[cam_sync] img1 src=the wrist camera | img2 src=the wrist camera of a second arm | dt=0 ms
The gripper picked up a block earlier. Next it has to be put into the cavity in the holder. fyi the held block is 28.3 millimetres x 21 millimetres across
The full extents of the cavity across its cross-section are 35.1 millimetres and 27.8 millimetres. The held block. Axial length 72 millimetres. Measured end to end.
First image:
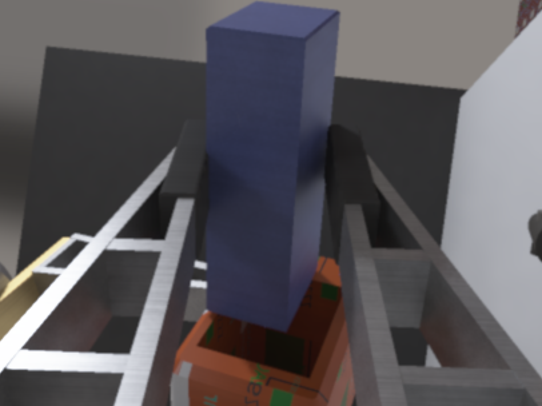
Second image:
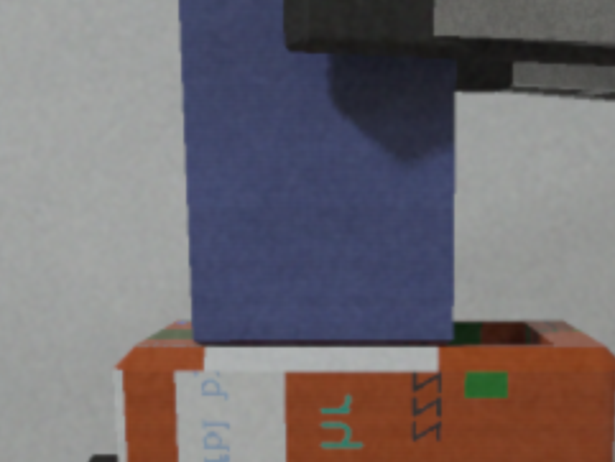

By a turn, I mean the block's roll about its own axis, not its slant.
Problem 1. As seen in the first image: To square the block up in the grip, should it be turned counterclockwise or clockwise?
counterclockwise
